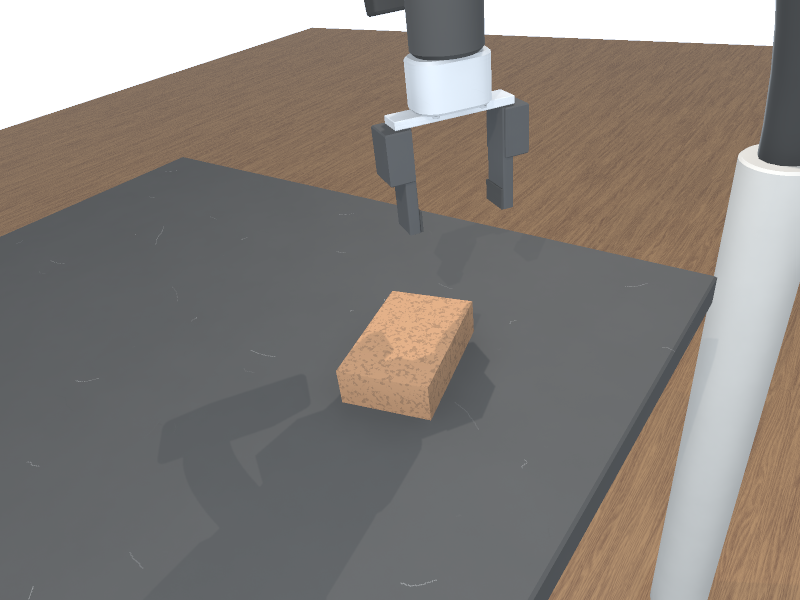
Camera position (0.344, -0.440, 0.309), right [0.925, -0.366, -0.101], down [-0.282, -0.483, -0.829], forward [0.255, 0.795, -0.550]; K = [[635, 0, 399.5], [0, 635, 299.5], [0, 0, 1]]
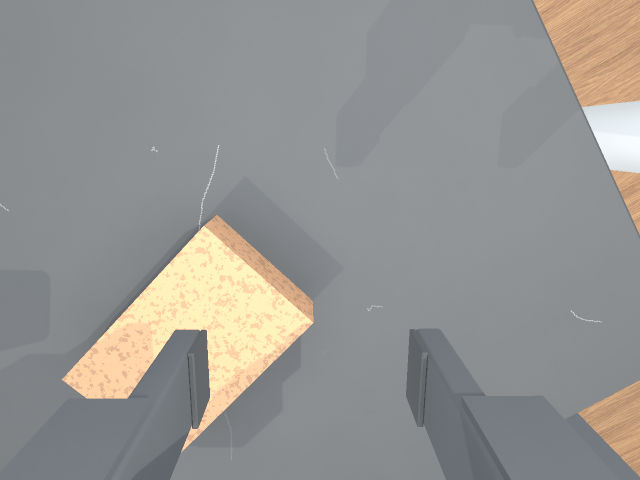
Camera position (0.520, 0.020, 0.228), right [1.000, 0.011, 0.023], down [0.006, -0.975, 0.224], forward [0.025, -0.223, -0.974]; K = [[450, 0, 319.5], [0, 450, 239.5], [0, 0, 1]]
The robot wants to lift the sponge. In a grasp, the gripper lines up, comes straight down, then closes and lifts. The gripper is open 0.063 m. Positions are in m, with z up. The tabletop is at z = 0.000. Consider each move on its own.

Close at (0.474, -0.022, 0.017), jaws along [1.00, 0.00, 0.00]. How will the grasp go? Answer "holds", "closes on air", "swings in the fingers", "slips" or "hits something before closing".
slips

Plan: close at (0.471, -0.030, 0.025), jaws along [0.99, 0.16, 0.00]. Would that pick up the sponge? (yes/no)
no
